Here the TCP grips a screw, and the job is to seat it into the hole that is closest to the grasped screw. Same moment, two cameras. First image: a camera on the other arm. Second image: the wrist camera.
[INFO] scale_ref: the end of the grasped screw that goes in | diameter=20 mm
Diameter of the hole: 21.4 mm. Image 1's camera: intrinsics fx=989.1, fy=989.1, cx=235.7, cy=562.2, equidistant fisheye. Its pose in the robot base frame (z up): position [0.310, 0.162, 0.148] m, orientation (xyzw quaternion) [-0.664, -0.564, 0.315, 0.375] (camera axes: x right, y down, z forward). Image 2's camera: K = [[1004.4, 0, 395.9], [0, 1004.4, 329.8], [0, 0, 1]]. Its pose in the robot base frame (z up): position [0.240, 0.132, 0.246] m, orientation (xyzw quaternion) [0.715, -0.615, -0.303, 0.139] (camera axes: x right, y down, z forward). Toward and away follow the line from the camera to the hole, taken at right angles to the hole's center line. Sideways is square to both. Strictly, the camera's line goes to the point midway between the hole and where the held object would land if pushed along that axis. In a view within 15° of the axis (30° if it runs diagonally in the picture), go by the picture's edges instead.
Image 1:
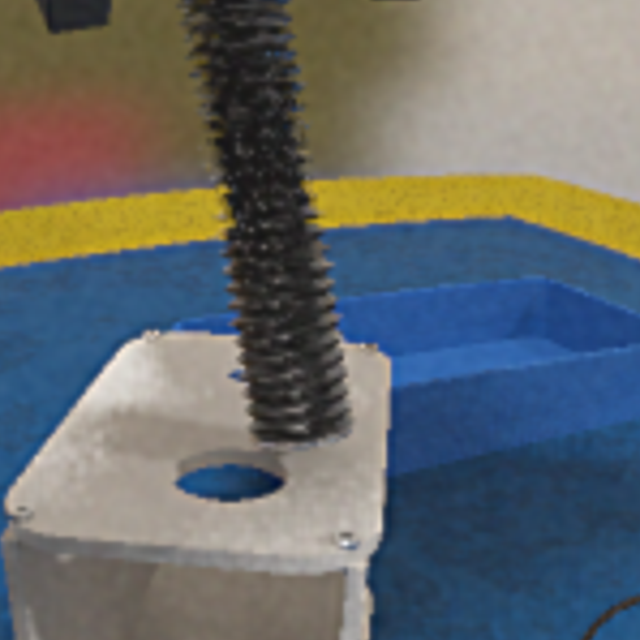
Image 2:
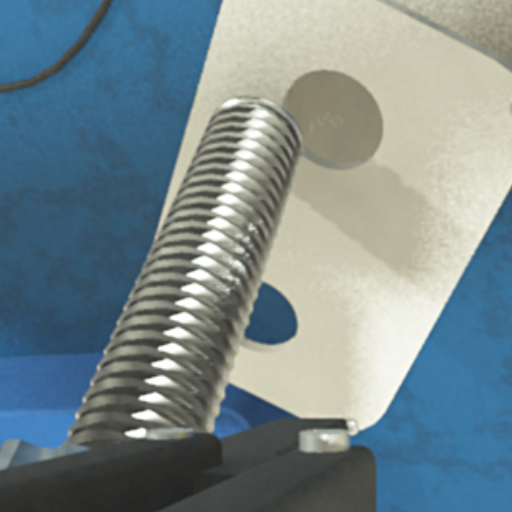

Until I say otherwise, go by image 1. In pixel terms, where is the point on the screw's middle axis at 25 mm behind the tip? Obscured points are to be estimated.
[282, 302]

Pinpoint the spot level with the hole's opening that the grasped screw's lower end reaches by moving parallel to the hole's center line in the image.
[301, 460]

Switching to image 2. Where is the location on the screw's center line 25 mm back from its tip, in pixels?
[225, 216]

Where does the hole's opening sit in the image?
[331, 121]

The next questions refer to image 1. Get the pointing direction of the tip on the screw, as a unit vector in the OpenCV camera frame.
[0.16, 0.91, 0.38]

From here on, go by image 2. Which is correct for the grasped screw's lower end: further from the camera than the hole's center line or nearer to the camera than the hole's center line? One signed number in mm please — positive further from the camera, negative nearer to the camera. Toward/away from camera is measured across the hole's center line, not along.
+11.0

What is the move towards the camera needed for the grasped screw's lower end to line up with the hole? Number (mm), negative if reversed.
+11.0

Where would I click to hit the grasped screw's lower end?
[257, 136]

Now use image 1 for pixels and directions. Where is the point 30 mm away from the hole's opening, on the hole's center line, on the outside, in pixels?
[230, 313]

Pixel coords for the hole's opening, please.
[230, 474]

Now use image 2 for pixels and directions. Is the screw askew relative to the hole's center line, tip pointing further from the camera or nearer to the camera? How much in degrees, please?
3.7° nearer

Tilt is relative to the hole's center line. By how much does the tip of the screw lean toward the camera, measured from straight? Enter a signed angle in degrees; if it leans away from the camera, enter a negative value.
3.7°

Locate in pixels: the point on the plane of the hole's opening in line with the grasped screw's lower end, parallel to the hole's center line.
[265, 126]

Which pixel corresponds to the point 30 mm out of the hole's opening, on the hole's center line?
[278, 191]

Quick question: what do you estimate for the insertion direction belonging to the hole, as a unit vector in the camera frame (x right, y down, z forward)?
[0.26, -0.57, 0.78]

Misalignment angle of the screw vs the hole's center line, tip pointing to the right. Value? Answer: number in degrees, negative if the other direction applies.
-12.1

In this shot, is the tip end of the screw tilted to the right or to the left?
It's tilted to the left.

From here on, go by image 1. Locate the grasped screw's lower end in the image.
[302, 436]

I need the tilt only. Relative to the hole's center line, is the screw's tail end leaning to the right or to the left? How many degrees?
9.7° left

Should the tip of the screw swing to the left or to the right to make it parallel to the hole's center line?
left
